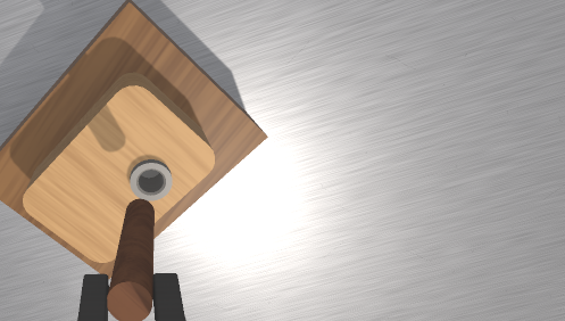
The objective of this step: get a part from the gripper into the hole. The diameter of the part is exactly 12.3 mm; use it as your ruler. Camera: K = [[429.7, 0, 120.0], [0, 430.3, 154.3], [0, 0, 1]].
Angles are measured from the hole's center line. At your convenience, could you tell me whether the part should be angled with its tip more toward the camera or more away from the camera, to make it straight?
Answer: Toward
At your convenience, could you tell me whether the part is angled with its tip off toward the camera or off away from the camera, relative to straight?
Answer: Away
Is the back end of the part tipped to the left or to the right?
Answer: left
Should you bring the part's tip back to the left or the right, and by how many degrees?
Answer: The left, 3°
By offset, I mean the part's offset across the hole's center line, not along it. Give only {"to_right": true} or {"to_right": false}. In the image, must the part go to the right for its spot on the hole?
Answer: {"to_right": true}
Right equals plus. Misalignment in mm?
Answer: -6 mm
